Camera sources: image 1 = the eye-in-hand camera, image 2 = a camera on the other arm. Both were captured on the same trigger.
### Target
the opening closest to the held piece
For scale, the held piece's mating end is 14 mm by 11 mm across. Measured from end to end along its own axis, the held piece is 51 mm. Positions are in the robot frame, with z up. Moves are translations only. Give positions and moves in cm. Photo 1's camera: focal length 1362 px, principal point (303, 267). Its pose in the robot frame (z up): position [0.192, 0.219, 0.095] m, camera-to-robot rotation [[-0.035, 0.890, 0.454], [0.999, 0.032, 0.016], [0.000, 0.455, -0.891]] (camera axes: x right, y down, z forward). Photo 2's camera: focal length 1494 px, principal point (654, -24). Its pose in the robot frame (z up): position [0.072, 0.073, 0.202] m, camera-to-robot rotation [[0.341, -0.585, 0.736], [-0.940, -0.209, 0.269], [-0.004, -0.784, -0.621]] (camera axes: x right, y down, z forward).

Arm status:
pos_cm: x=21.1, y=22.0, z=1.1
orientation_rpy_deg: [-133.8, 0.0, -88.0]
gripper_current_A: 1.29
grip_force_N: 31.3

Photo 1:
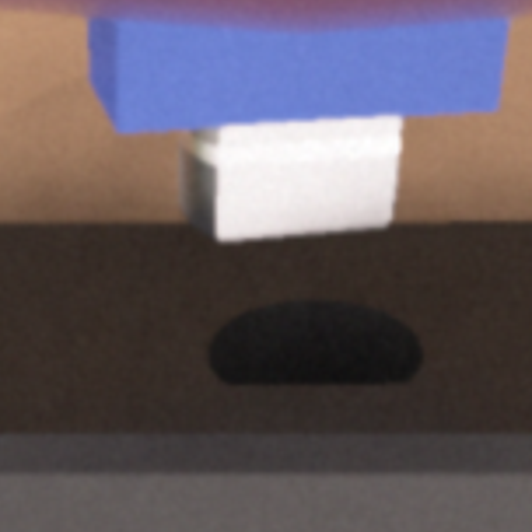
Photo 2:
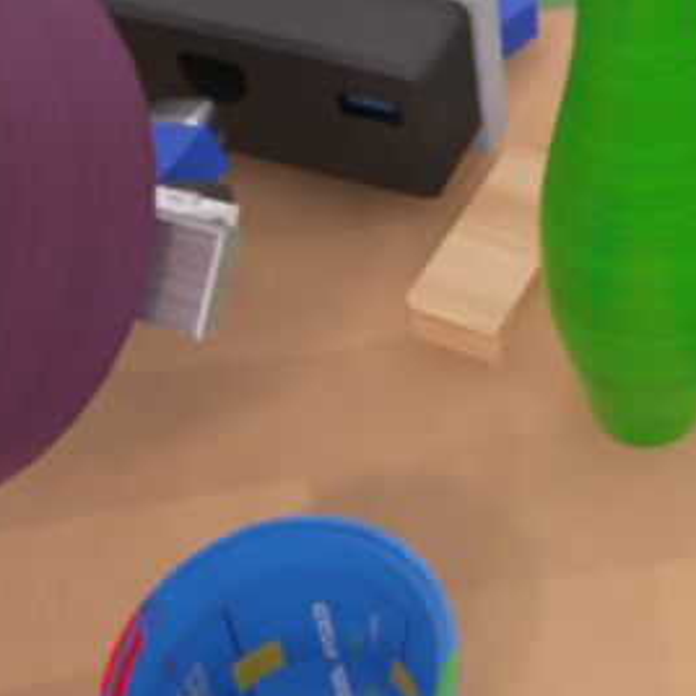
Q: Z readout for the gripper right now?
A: 1.1
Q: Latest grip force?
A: 31.3 N
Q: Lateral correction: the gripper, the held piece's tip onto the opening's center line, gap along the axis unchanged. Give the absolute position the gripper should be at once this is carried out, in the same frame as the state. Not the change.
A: x=21.1, y=22.2, z=1.2
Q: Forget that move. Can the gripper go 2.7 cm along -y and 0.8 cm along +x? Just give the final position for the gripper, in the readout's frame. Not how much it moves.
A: x=21.9, y=19.3, z=1.1
